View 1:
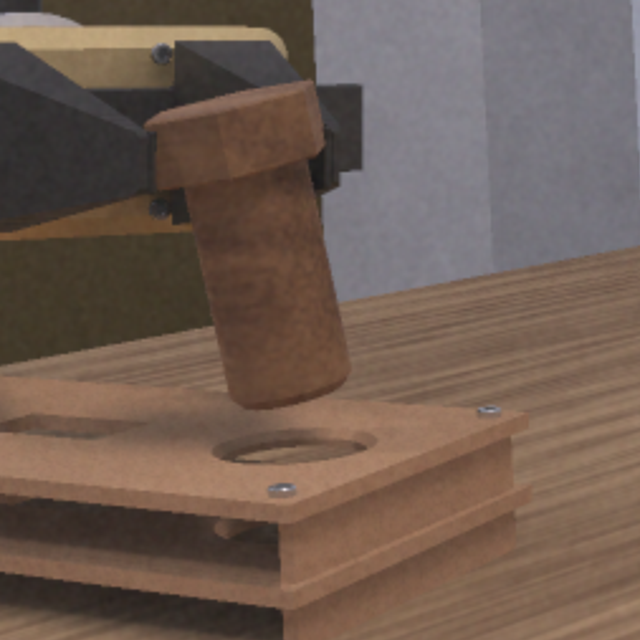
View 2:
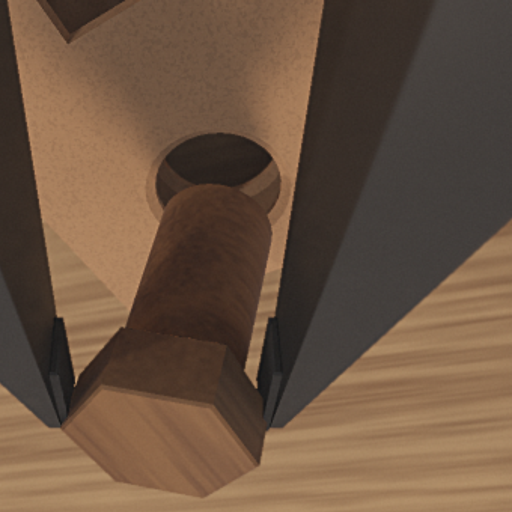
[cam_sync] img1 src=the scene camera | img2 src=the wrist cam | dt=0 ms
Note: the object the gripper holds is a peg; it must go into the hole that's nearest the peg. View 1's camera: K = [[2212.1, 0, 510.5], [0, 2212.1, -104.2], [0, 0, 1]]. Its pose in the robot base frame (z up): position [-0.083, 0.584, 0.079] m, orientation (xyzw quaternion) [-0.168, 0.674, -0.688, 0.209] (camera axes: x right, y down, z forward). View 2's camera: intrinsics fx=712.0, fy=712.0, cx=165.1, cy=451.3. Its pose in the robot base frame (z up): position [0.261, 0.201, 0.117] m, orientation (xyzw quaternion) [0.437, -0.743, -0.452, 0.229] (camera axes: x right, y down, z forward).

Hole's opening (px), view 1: (294, 445)
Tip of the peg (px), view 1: (293, 393)
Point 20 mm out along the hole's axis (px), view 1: (289, 337)
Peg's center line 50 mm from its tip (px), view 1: (236, 131)
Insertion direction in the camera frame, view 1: [0.05, 1.00, -0.03]
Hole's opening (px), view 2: (217, 192)
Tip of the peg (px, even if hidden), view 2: (217, 225)
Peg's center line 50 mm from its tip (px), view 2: (165, 421)
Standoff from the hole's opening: 9.6 mm
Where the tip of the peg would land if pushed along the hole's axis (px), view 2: (218, 193)
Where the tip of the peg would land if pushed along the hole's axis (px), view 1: (296, 445)
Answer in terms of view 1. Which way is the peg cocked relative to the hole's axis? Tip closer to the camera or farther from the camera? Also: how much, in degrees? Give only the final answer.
Farther, 2°
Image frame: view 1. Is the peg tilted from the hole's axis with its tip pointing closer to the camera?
No
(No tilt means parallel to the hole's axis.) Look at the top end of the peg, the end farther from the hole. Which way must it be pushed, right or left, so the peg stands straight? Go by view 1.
Right
